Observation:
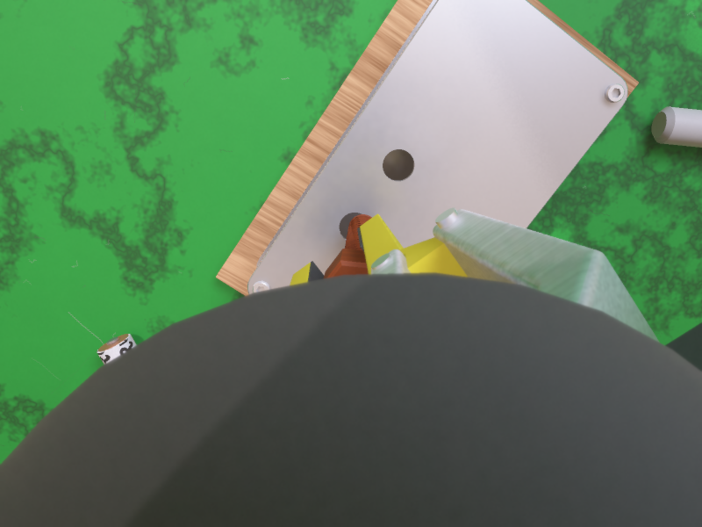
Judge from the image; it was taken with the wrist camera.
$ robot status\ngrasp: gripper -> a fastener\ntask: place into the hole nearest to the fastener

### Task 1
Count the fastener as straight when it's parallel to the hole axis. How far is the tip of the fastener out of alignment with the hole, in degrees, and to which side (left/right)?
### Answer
6 degrees, right

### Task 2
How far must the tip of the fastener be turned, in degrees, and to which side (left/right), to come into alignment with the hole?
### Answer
6 degrees, left

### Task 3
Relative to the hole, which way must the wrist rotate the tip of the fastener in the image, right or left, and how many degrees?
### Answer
Left, 6 degrees

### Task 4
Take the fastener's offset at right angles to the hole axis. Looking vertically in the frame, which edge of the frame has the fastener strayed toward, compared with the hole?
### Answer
The top edge

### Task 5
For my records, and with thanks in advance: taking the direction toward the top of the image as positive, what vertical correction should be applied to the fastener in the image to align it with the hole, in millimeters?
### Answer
-1.1 mm

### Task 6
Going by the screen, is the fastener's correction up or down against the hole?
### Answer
The correction is down on the screen.

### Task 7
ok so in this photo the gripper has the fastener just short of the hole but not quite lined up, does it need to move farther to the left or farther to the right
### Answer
farther to the left

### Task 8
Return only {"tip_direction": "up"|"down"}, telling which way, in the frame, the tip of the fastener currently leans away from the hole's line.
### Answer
{"tip_direction": "up"}

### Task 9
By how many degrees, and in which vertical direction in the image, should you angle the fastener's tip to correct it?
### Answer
10° down
